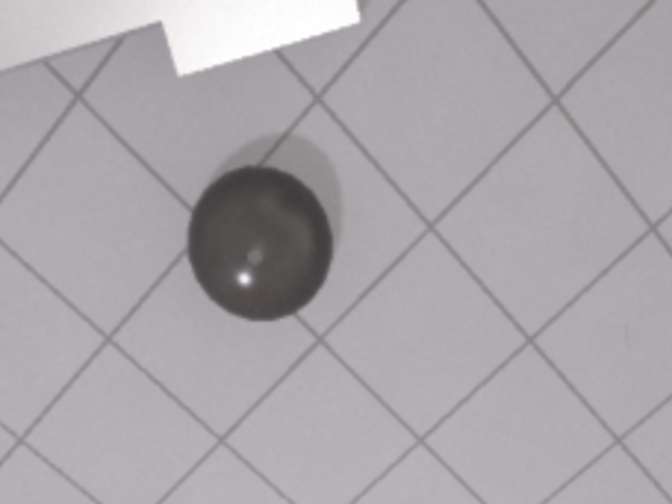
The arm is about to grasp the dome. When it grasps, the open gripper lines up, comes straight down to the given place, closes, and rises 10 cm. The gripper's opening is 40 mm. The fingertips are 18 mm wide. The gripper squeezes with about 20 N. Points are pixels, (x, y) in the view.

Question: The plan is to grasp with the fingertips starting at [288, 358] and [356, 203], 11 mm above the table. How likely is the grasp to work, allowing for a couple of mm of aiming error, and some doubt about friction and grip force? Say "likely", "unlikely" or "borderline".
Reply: unlikely
